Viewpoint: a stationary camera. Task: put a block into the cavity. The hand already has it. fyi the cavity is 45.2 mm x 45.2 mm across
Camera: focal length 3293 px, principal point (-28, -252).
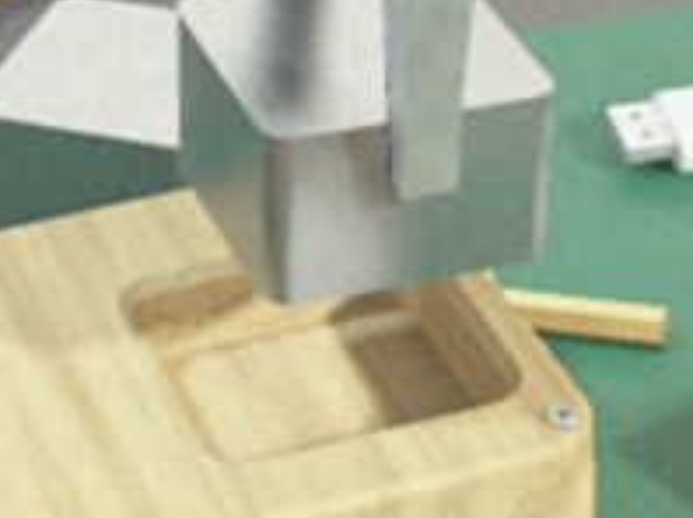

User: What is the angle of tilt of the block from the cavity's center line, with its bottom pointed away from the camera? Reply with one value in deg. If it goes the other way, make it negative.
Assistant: -1
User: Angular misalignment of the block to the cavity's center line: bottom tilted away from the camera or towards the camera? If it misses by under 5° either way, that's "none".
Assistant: none
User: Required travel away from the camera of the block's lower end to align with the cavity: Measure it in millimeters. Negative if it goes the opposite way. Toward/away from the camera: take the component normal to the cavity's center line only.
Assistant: -3.5
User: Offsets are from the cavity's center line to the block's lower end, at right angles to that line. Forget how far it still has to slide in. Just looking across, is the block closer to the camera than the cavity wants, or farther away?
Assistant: farther away
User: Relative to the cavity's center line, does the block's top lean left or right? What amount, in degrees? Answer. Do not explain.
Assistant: right, 3°
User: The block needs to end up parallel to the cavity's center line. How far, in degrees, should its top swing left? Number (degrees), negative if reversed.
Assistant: 3
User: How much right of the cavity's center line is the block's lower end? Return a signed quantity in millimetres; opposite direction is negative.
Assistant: 7.2
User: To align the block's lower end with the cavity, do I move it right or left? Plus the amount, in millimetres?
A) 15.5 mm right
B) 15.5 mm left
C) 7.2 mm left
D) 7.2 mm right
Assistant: C
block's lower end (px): (357, 205)
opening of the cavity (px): (314, 337)
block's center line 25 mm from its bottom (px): (359, 54)
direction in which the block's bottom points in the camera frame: [0.03, 0.91, 0.41]
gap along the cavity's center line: 20.3 mm
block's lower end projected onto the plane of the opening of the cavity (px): (362, 322)
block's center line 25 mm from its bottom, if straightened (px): (350, 56)
